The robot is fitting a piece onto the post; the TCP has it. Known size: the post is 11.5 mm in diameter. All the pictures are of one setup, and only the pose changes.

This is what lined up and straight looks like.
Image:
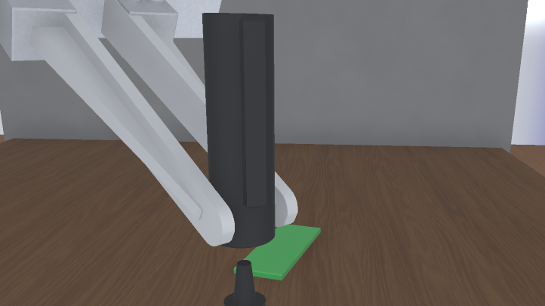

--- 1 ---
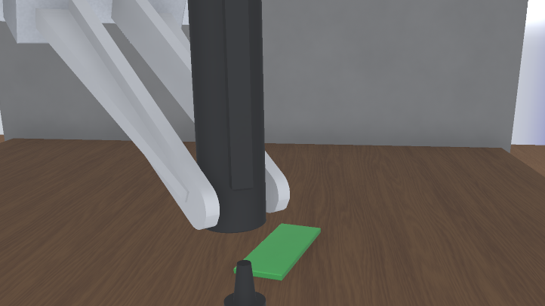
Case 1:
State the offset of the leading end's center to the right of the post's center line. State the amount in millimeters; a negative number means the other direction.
-2.2
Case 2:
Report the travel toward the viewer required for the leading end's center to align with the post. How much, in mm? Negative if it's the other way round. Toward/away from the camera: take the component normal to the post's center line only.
-2.8
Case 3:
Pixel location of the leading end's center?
[233, 222]
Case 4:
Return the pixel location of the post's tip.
[244, 262]
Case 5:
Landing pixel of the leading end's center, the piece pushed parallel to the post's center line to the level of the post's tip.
[234, 268]

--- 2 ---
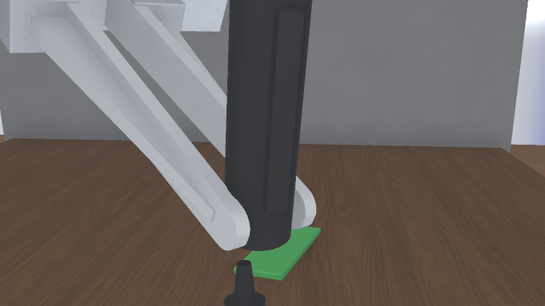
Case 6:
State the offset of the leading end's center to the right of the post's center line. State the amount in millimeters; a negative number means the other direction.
+3.2
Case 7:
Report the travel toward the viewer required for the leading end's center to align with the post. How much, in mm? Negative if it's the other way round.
-7.9
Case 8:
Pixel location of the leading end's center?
[257, 233]
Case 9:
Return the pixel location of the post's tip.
[244, 262]
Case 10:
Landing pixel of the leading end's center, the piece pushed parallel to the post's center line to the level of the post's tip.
[257, 276]

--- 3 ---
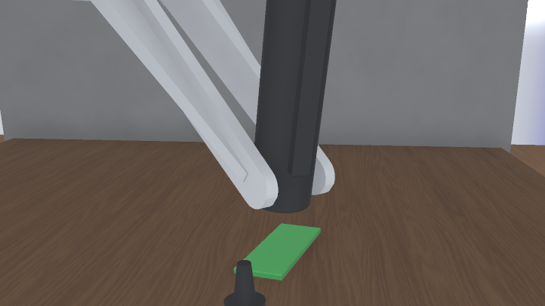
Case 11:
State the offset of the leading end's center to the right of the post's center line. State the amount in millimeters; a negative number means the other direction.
+9.0
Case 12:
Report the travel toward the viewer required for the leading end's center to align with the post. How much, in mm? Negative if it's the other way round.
+6.9
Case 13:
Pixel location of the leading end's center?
[280, 200]
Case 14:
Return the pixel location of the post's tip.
[244, 262]
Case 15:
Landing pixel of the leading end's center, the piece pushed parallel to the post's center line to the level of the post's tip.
[280, 250]

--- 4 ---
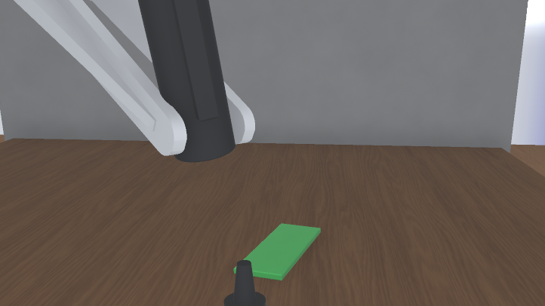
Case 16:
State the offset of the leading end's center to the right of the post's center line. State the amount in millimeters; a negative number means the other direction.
-8.4
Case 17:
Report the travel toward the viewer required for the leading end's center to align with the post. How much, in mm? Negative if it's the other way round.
+12.3
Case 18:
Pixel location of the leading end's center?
[205, 151]
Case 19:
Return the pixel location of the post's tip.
[244, 262]
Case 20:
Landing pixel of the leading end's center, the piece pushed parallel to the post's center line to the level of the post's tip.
[209, 245]

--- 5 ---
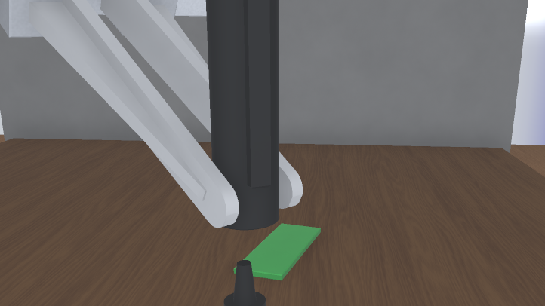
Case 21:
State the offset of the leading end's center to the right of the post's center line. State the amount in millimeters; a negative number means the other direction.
+1.0
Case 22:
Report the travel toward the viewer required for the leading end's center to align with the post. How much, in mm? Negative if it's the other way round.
-1.3
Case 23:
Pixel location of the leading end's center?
[247, 219]
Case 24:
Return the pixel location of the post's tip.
[244, 262]
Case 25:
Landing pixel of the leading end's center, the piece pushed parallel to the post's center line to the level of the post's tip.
[248, 264]

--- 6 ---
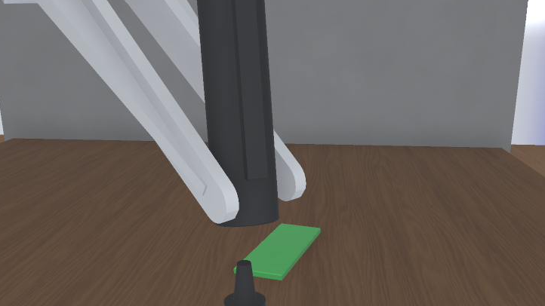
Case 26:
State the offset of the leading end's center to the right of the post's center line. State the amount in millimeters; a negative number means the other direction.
+1.0
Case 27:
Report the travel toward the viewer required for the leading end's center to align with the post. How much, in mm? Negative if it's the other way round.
-1.4
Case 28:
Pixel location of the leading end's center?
[247, 221]
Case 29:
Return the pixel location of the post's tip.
[244, 262]
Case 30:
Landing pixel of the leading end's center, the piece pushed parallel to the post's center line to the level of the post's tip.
[248, 265]

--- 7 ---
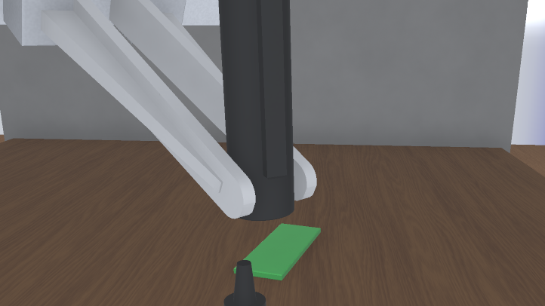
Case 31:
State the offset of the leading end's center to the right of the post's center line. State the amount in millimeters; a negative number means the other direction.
+4.6
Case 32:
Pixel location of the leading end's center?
[262, 210]
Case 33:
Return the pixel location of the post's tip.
[244, 262]
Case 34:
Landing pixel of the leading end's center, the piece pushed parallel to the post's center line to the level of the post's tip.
[263, 262]
